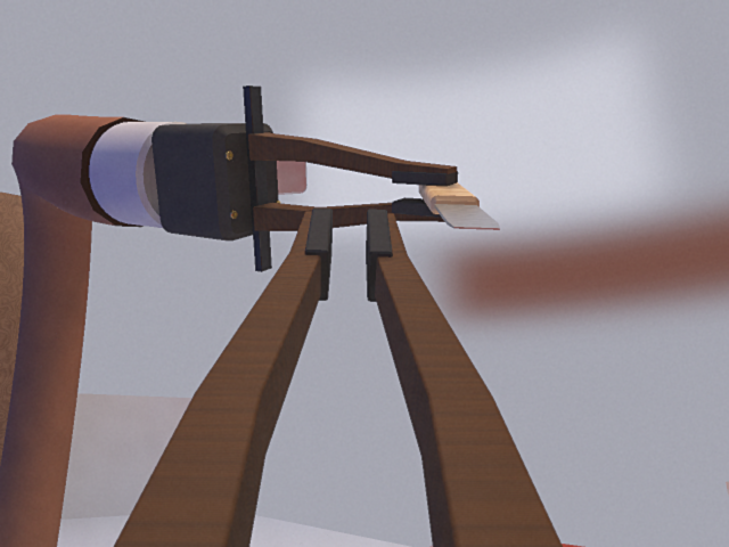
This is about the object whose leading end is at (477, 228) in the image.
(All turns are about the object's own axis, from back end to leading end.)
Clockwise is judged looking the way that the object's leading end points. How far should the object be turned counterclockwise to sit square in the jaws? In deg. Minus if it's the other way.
-2.8
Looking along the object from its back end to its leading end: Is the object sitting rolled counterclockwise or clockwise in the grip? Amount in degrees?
2.8 deg counterclockwise
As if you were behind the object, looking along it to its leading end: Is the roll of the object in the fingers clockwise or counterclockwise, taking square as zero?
counterclockwise
